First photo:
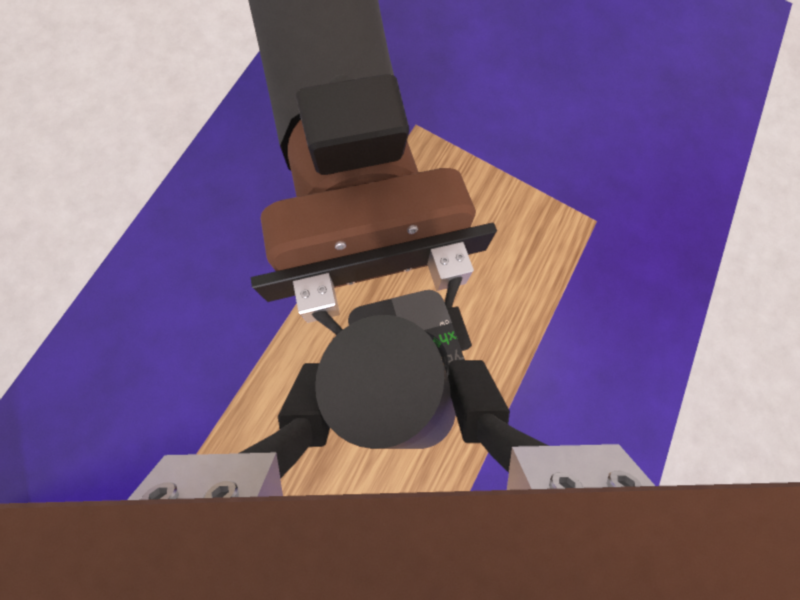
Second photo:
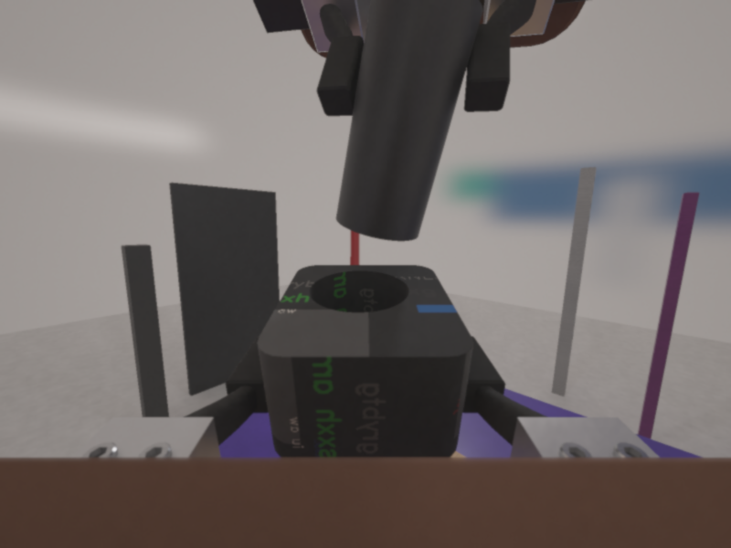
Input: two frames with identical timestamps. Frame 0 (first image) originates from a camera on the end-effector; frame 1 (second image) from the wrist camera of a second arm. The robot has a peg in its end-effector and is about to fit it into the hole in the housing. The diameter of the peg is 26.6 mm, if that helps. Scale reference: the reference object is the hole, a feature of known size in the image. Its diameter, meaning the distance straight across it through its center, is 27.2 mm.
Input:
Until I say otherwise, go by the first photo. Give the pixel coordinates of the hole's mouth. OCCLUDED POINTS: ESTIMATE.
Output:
(415, 360)
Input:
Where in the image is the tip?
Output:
(417, 407)
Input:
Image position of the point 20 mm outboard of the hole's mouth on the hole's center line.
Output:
(418, 347)
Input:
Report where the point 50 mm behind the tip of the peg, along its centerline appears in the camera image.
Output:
(384, 381)
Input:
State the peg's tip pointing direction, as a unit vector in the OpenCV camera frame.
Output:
[0.19, 0.40, 0.89]
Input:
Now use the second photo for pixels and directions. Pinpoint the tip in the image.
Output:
(377, 225)
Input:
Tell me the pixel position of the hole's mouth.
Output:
(359, 288)
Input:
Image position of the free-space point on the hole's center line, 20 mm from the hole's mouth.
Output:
(358, 215)
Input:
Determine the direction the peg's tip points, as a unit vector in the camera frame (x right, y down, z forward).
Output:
[-0.20, 0.89, 0.42]
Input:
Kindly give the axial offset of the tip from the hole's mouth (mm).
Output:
13.3 mm
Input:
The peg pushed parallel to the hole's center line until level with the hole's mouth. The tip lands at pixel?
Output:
(376, 264)
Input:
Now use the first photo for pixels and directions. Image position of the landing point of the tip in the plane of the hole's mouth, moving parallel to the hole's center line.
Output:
(415, 411)
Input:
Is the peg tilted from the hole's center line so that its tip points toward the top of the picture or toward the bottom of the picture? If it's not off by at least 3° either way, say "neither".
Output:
neither
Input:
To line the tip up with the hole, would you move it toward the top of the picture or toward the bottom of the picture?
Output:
up
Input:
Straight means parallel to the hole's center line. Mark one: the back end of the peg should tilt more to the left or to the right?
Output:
right
